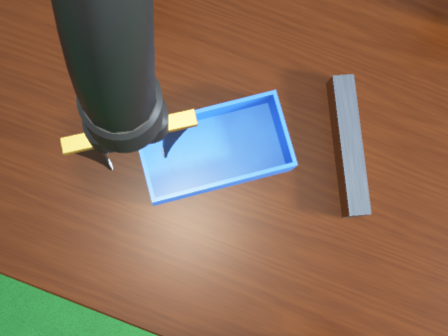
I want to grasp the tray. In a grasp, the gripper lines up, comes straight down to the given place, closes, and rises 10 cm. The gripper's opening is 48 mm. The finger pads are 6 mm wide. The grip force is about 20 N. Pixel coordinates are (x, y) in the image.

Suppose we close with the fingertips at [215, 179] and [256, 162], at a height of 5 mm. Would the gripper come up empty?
Yes.
